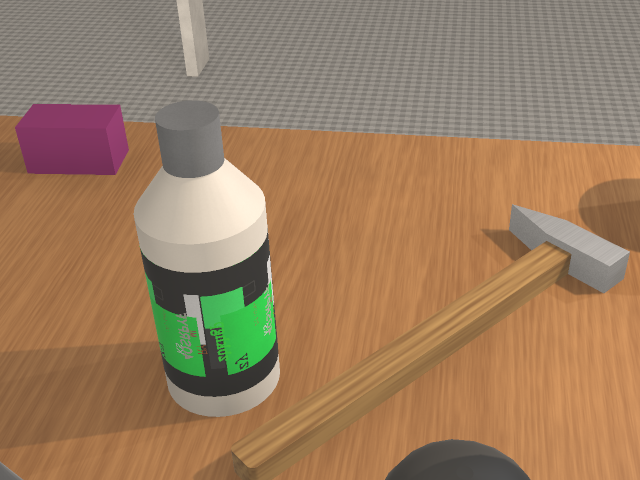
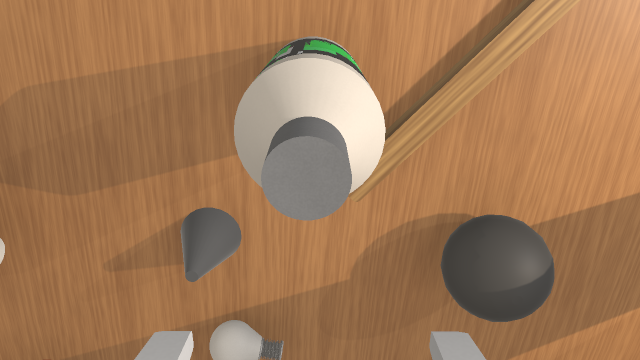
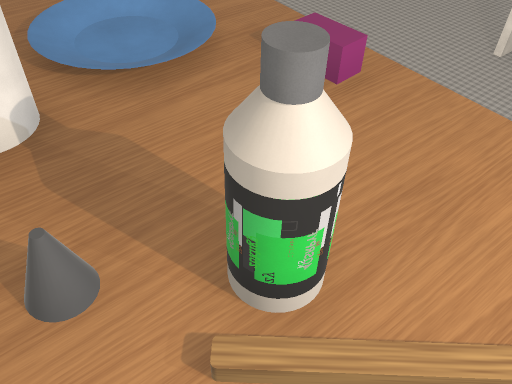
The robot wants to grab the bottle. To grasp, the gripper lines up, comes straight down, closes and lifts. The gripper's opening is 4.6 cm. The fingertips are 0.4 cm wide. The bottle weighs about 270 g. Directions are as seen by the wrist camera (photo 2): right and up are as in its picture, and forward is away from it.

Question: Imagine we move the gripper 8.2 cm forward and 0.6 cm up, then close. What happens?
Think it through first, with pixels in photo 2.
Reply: Open fingertips: (254, 245) and (374, 245)
Their height above the table: 13.9 cm
Way in: clear.
Between the pads: nothing. They close 1.9 cm to the side of it.
Answer: The fingers miss it, and close on air.
